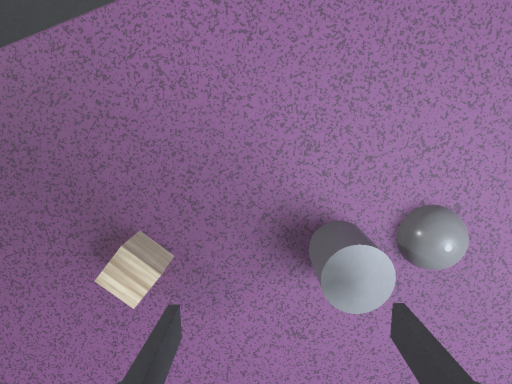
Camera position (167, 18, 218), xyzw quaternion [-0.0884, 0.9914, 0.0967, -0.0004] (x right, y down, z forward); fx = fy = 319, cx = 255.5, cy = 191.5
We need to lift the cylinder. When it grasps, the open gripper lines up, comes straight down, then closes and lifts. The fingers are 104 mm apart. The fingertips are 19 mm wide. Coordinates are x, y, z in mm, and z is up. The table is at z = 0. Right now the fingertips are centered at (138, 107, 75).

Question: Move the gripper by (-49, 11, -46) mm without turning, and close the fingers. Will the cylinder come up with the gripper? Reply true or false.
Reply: false

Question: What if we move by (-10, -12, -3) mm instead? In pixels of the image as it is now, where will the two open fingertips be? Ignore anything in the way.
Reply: (204, 301) and (414, 300)

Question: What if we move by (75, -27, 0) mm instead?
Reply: (32, 244) and (250, 242)

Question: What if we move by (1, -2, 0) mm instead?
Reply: (180, 317) and (391, 316)

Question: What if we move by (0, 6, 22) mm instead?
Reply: (166, 364) and (408, 363)

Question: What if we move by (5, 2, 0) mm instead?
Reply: (170, 323) and (380, 323)

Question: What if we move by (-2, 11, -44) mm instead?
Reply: (198, 296) and (362, 295)

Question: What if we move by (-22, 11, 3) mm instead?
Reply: (219, 353) and (431, 352)

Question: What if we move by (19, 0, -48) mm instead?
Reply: (169, 272) and (331, 271)
